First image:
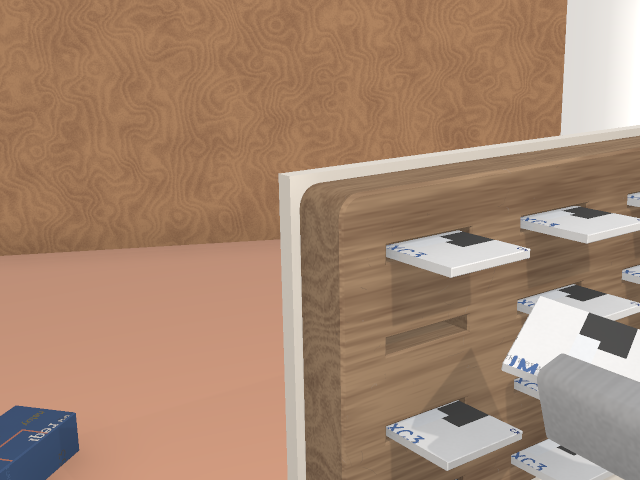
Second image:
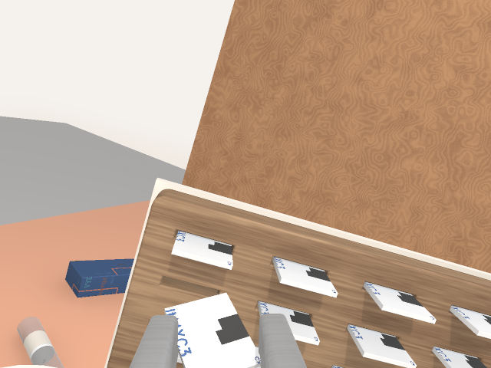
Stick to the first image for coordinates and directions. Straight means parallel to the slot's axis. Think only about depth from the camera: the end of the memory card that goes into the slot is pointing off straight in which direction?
Toward the camera
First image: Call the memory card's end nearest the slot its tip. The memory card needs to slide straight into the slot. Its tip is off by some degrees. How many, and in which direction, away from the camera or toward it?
29.5 degrees, toward the camera.
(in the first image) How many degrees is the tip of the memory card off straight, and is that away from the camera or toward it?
29.5°, toward the camera
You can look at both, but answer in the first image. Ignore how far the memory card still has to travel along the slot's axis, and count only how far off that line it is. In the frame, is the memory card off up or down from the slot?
up
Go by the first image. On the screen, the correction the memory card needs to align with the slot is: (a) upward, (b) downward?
(b) downward
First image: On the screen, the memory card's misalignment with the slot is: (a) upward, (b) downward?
(a) upward
